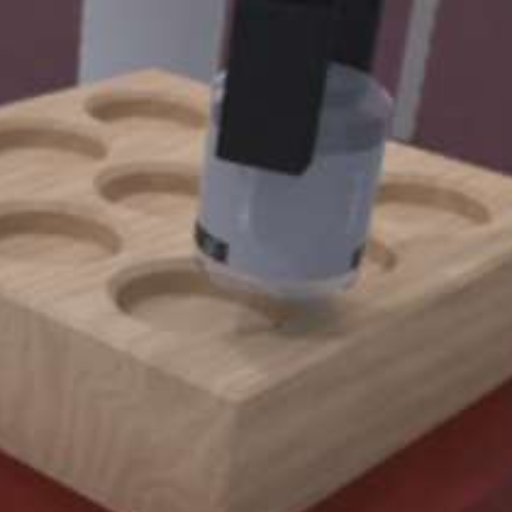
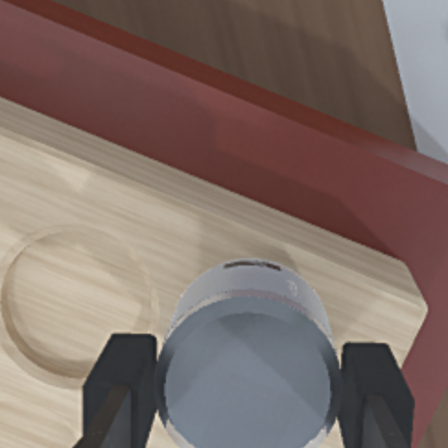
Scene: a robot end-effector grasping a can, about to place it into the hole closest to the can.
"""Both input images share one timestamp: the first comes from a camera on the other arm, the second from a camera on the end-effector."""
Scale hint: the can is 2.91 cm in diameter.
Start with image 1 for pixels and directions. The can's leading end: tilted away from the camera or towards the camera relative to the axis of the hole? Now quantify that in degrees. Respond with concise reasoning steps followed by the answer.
If it were straight, the can would be seen about 67° from end-on
It's seen about 65° from end-on
Its back end leans 67 - 65 = 2° towards the camera, so its leading end points away from the camera
Answer: away, 2°

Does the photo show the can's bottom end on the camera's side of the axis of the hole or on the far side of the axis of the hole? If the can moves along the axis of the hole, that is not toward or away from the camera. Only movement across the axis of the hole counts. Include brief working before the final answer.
Image 1: leading end at (274, 269), hole at (200, 295)
Image 2: leading end at (249, 332), hole at (254, 381)
Let g be the gap along the axis, d the offset away from image 1's camera, and s the offset to the right in image 1
s ≈ 12.3 mm
In image 1 it looks 5.7 mm out along the axis: 0.91 g + 0.41 d - 0.01 s = 5.7
In image 2 it looks -1.8 mm across the axis (right is positive): -0.95 d - 0.31 s = -1.8
Solving: g = 7.4 mm, d = -2.1 mm
Answer: camera's side

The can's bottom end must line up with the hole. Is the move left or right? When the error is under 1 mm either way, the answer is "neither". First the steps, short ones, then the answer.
Leading end at (274, 269), hole at (200, 295)
Gap along the axis ≈ 7.3 mm
Pushed straight in, it lands at (268, 307)
Its miss has a component of 69.4 px right
Scale that way ≈ 5.66 px/mm
Offset = 69.4 / 5.66 = 12.3 mm
Answer: left
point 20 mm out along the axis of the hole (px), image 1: (212, 188)
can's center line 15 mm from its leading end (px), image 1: (287, 189)
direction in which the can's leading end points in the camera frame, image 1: [-0.07, 0.84, 0.54]
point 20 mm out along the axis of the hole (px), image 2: (249, 420)
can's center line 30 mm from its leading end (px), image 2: (247, 385)
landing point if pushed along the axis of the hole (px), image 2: (251, 321)

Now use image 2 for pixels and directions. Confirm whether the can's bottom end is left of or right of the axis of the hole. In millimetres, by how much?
left, 2.0 mm

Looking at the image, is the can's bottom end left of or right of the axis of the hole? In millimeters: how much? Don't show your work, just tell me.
left, 2.0 mm
